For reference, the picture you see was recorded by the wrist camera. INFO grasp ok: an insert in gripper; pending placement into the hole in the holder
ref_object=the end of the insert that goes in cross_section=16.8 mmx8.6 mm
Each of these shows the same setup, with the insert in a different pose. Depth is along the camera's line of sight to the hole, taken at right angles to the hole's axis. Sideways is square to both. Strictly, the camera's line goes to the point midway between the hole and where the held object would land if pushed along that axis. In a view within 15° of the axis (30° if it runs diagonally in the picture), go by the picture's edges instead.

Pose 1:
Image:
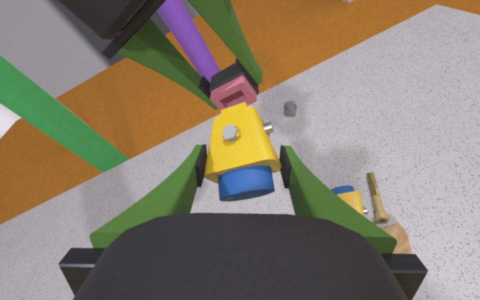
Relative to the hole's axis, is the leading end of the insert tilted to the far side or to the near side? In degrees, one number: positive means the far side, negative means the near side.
-12
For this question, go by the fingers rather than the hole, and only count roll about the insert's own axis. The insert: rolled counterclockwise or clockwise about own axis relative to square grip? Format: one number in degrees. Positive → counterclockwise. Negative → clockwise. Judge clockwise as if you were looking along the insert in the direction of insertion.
22
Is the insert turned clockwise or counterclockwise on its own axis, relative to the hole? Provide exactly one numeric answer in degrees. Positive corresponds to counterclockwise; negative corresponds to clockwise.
-10
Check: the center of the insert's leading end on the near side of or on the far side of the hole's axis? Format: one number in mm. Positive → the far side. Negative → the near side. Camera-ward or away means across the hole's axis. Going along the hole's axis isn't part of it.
-3.7

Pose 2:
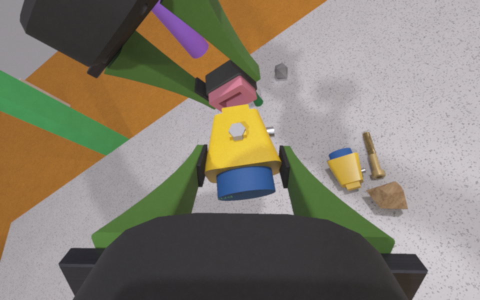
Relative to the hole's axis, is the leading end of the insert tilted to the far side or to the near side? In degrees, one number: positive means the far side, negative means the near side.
0
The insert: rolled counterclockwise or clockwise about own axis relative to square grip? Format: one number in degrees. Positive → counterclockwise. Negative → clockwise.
6
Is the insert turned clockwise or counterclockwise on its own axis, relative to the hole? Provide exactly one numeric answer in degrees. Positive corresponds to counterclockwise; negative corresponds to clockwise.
-29
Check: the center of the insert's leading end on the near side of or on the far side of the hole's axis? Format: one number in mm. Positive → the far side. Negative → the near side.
-2.2

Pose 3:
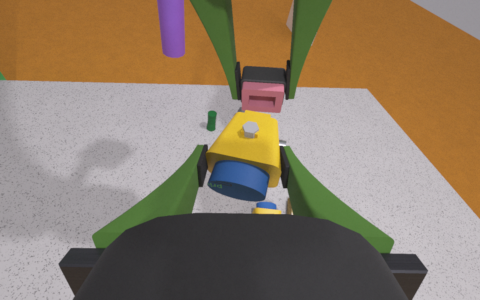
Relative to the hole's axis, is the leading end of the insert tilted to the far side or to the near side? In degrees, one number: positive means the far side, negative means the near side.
0
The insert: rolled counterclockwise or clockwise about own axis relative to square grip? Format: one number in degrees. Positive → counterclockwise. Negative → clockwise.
0
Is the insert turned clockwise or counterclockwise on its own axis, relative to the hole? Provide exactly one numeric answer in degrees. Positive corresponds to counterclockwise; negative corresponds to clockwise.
0
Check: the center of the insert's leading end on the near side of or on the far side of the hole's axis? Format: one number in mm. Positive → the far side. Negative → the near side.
4.4

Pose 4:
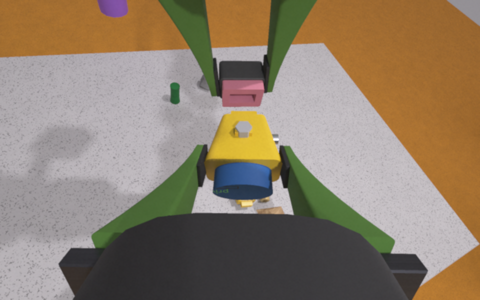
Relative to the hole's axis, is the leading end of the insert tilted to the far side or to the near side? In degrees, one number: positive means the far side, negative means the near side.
12
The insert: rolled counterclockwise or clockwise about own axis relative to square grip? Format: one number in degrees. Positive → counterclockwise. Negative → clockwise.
0
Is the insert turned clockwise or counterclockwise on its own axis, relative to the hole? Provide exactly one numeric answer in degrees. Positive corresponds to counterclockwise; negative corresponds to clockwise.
5
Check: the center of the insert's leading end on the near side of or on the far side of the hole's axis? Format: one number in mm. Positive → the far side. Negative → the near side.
1.8

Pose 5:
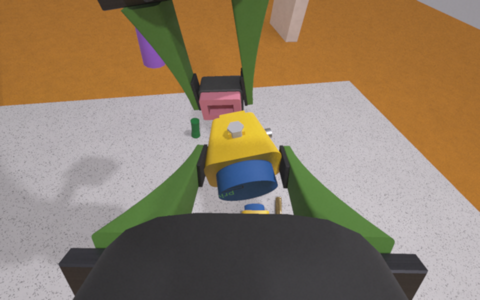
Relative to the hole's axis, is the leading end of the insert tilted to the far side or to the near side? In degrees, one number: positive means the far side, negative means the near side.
3
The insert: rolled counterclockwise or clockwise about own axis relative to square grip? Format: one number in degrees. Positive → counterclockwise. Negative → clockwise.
6
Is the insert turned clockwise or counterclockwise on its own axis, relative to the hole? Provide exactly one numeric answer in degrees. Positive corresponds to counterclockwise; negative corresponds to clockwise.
3
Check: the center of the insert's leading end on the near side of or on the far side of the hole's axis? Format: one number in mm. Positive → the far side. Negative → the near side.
-1.3

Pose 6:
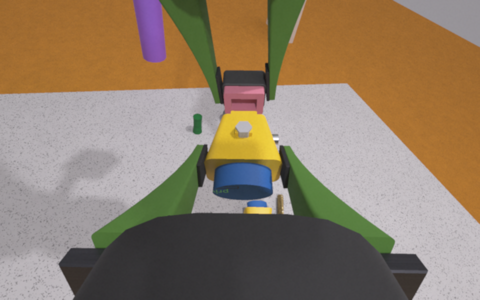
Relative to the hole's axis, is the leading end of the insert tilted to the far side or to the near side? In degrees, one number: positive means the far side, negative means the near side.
0
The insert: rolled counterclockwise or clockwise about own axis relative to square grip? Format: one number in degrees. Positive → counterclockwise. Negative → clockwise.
0
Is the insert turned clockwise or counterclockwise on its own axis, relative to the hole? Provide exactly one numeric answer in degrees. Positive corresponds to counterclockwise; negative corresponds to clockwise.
0
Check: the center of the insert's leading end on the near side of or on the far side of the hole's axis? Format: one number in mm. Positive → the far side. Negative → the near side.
0.0

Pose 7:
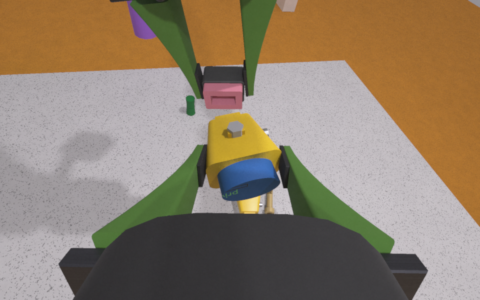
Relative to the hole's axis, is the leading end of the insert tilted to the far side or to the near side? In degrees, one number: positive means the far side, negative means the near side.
12
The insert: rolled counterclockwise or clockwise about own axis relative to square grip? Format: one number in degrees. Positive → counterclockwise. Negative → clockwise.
1
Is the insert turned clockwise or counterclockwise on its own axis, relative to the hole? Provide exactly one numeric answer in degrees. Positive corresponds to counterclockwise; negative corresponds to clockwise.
0
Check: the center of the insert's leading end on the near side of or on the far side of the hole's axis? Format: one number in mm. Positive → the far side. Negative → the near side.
-3.6

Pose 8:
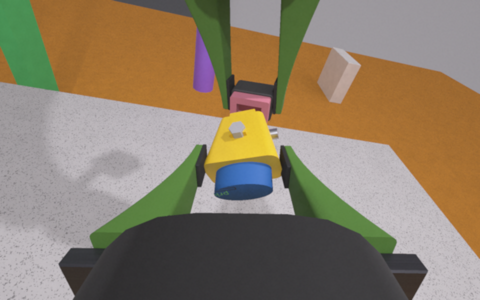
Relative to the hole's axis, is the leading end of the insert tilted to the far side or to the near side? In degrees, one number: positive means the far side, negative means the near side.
-6
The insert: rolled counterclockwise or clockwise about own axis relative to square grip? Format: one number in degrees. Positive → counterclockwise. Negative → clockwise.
16
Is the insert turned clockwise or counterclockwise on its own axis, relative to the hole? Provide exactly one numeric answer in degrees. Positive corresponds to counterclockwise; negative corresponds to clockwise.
16
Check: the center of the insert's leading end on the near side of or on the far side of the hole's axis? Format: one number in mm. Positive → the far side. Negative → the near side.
-1.8
